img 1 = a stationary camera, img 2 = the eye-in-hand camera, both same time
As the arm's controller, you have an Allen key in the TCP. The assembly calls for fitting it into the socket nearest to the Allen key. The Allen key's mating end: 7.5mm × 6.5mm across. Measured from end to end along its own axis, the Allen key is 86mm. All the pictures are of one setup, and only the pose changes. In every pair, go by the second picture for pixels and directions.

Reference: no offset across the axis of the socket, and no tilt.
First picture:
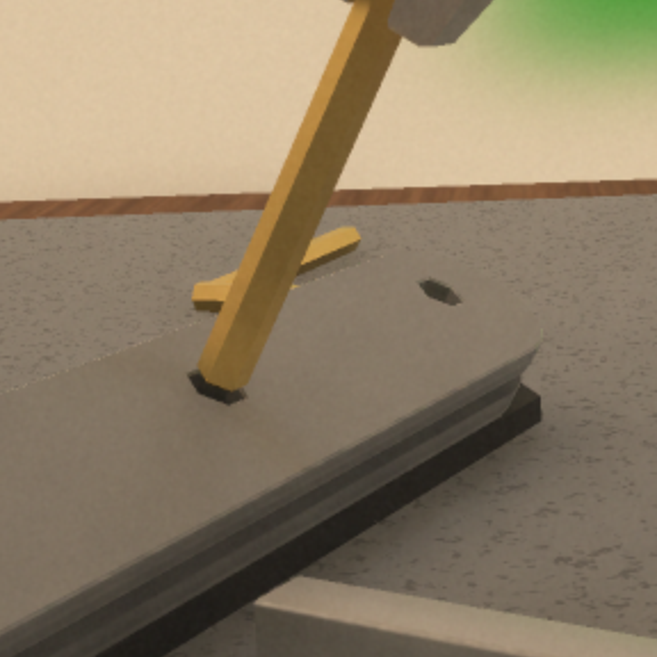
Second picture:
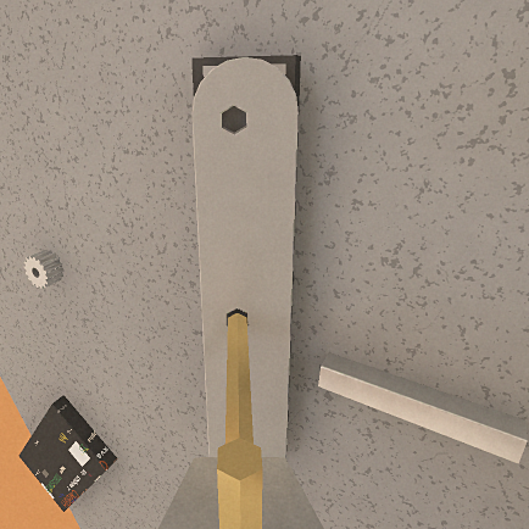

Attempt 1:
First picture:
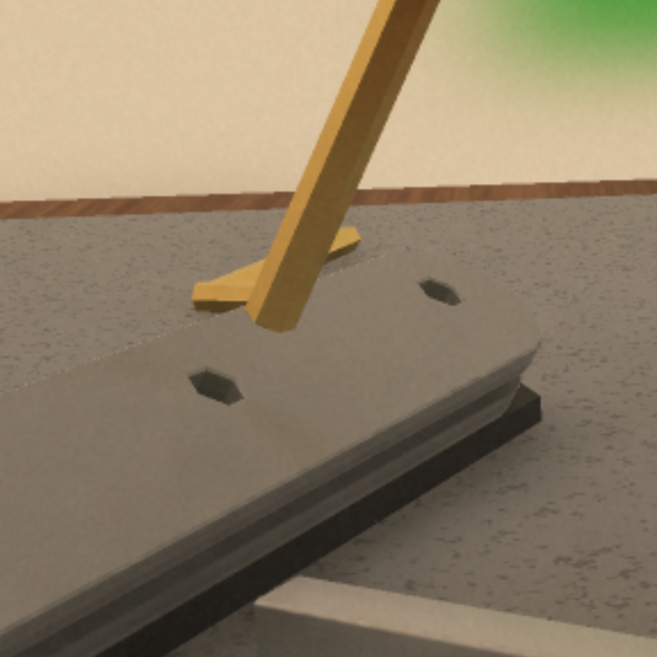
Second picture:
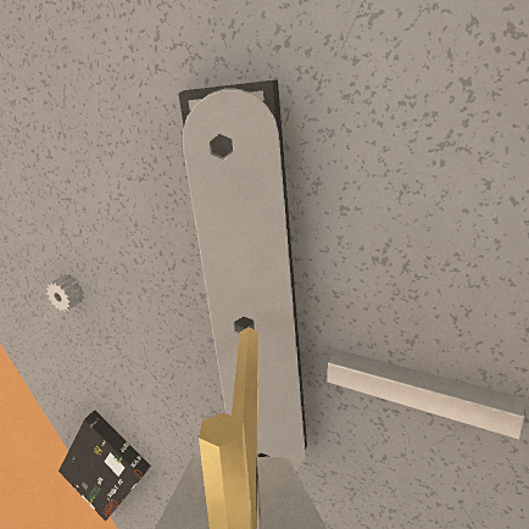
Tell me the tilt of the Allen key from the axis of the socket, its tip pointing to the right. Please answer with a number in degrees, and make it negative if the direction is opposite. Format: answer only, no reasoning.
3

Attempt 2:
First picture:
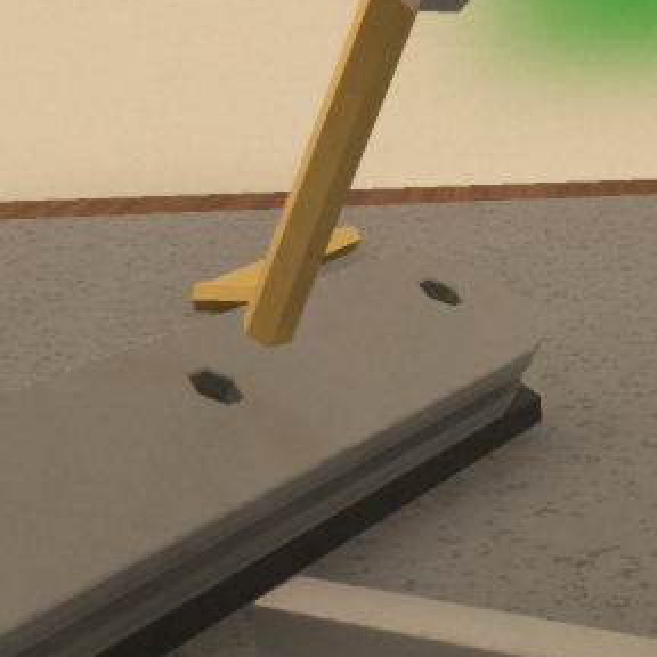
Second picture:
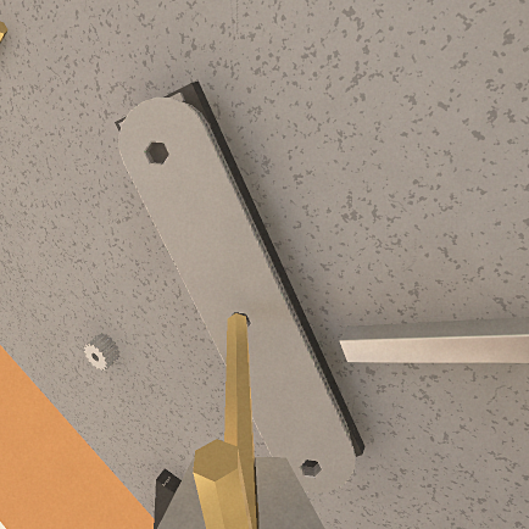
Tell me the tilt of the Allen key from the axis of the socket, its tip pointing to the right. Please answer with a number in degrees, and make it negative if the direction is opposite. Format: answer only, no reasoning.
-5

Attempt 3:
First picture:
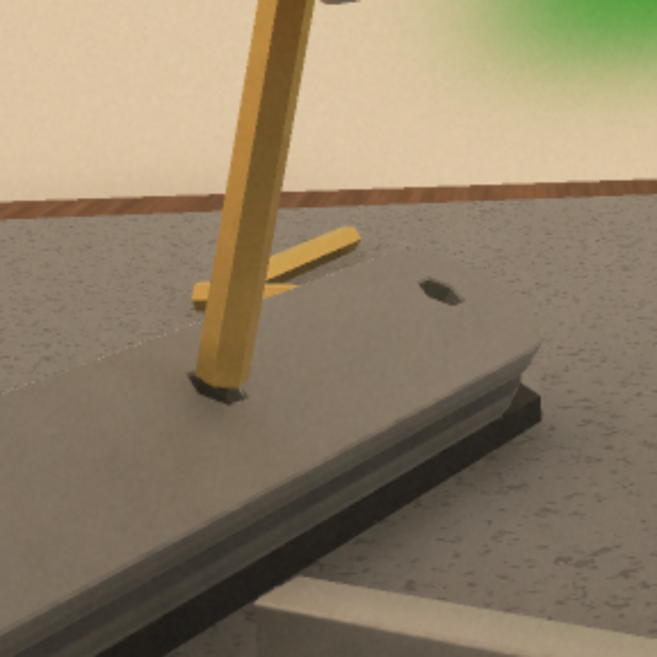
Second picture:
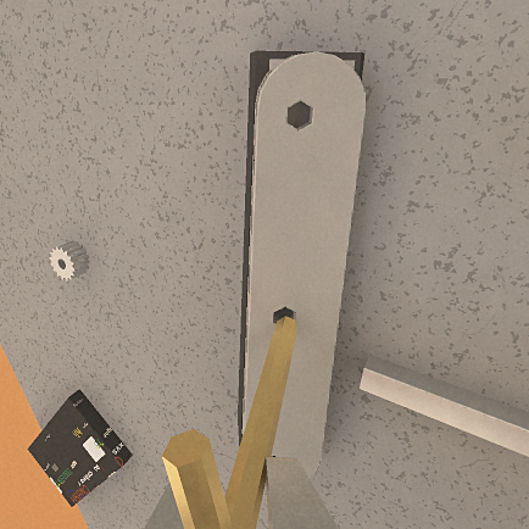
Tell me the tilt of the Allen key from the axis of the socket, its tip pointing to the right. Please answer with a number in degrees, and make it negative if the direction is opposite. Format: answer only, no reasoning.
14

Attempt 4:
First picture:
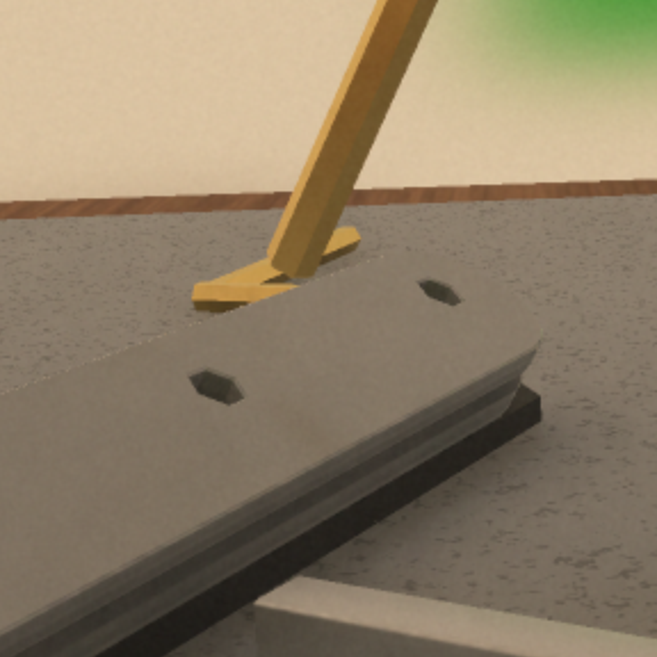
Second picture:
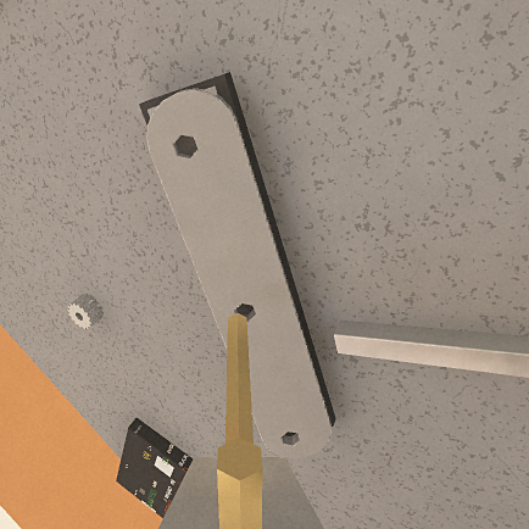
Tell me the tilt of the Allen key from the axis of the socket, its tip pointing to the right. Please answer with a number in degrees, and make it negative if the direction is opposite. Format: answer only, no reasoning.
0

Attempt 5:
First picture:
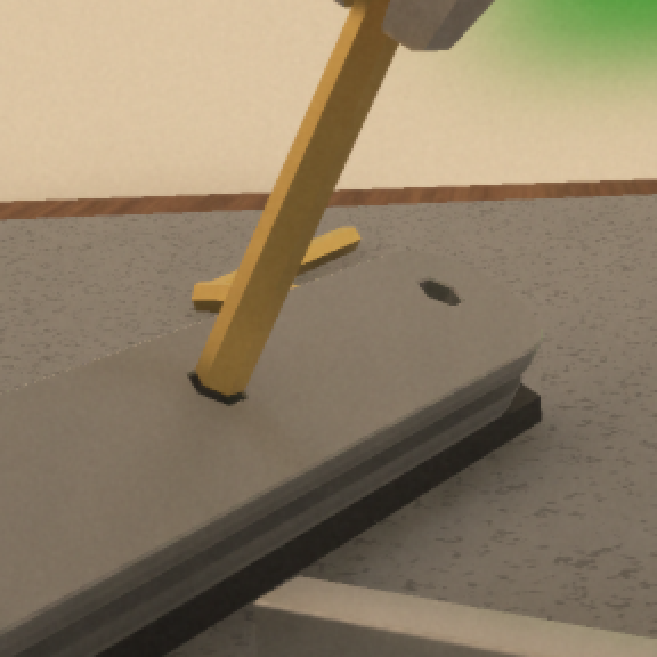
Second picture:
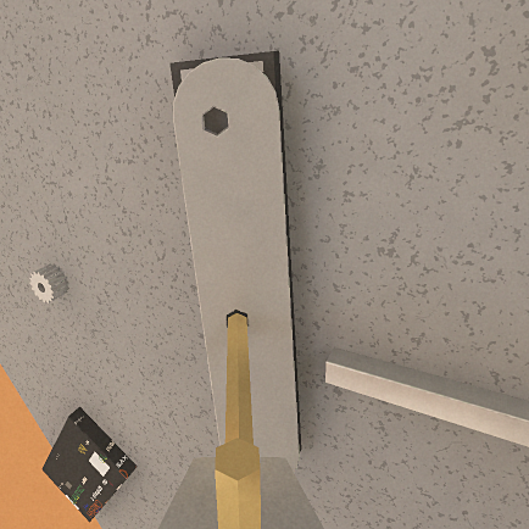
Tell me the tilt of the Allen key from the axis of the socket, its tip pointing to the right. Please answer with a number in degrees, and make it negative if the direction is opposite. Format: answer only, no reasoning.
0
